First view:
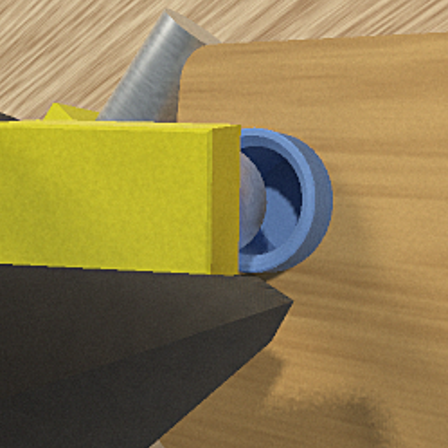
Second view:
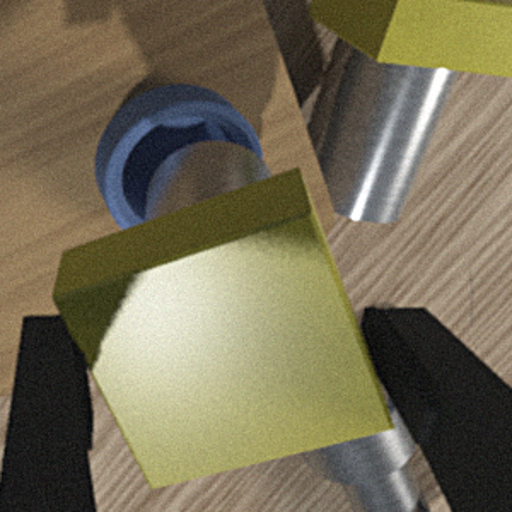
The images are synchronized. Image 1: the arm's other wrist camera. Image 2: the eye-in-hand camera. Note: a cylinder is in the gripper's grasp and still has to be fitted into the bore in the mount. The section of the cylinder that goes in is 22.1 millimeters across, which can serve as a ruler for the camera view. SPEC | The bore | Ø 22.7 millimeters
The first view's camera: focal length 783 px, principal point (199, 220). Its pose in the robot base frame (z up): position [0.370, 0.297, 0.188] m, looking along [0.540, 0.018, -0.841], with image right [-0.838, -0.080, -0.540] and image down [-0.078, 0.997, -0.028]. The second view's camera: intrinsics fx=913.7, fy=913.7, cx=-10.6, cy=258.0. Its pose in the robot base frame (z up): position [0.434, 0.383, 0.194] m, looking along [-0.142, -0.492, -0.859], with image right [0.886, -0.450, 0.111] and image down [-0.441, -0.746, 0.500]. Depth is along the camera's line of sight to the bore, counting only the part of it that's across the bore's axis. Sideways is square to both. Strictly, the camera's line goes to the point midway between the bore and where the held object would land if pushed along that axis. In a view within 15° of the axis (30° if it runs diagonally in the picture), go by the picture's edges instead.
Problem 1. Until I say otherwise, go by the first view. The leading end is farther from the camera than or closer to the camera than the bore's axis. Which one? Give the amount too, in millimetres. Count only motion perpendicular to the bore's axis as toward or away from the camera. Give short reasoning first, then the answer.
The first view: leading end at (211, 199), bore at (247, 200)
The second view: leading end at (211, 201), bore at (184, 178)
Let g be the gap along the axis, d the offset away from the first view's camera, and s the offset downward in the first view
s ≈ 0.6 mm
In the first view it looks 7.0 mm out along the axis: 0.49 g + 0.87 d = 7.0
In the second view it looks 1.5 mm across the axis (right is positive): 0.98 d + 0.18 s = 1.5
Solving: g = 11.8 mm, d = 1.4 mm
Answer: 1.4 mm farther
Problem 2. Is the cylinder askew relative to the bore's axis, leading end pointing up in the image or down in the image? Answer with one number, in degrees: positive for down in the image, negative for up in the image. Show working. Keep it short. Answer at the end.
Leading end at (211, 199)
50 mm back along its center line: (95, 247)
If it were straight, that would be at (24, 181)
The difference has a component of 57.3 px down in the image
At about 7.29 px/mm, that's 57.3 / 7.29 = 7.9 mm
Its rear end leans asin(7.9 / 50) = 9° that way, so its leading end points up in the image
Answer: -9
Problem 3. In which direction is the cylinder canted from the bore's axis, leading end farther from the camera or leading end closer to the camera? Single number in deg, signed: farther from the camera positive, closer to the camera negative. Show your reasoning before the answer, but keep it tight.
Leading end at (211, 199)
50 mm back along its center line: (95, 247)
If it were straight, that would be at (24, 181)
The difference has a component of 66.2 px closer to the camera
At about 5.42 px/mm, that's 66.2 / 5.42 = 12.2 mm
Its rear end leans asin(12.2 / 50) = 14° that way, so its leading end points farther from the camera
Answer: +14
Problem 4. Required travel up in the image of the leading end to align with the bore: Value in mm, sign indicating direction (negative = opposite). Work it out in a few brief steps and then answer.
Leading end at (211, 199), bore at (247, 200)
Gap along the axis ≈ 11.7 mm
Pushed straight in, it lands at (241, 202)
Its miss has a component of 2.9 px down in the image
Scale that way ≈ 4.87 px/mm
Offset = 2.9 / 4.87 = 0.6 mm
Answer: +0.6
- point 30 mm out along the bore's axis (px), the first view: (163, 191)
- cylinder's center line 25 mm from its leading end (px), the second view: (216, 269)
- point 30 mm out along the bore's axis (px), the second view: (241, 260)
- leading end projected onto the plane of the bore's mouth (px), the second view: (191, 172)
